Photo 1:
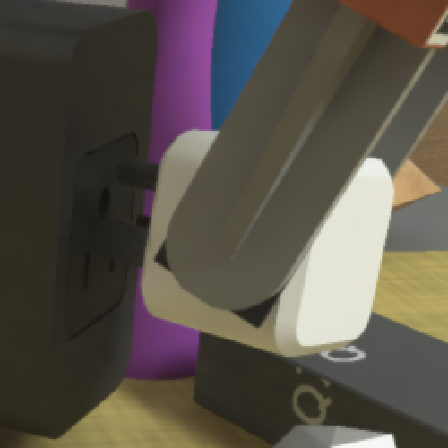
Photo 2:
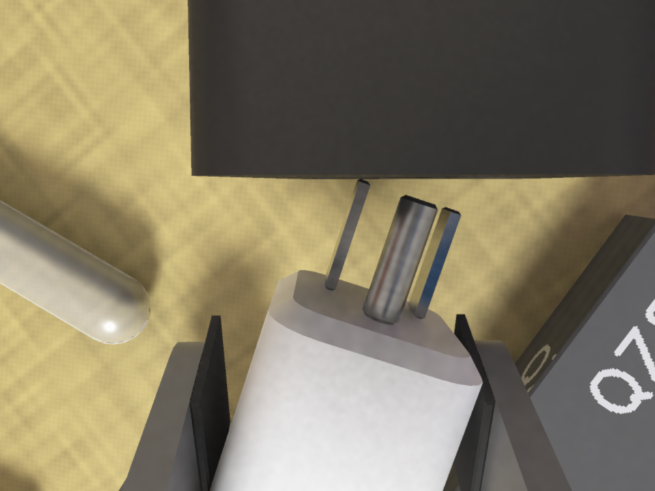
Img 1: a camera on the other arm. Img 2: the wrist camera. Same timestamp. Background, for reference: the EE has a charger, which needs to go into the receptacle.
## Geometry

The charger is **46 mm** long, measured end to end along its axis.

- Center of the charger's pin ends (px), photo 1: [118, 203]
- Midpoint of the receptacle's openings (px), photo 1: [102, 234]
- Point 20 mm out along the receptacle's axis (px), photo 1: [211, 252]
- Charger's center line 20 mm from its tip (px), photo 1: [212, 227]
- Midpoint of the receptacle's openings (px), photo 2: [411, 177]
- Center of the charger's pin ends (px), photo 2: [413, 196]
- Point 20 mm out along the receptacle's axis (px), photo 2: [409, 321]
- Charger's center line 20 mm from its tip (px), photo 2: [364, 340]
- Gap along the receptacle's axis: 2.5 mm
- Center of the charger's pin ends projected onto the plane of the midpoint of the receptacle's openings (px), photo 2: [413, 177]
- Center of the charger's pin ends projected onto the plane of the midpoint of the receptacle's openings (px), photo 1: [105, 201]
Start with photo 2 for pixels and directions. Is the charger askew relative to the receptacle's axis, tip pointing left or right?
Right
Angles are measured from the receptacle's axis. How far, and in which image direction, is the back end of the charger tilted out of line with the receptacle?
18.3° to the left
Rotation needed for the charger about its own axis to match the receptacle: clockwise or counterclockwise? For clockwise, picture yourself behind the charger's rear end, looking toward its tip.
Counterclockwise
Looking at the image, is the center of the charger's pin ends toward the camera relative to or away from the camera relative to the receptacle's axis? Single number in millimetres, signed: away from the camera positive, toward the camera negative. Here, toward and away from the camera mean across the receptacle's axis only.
-5.9
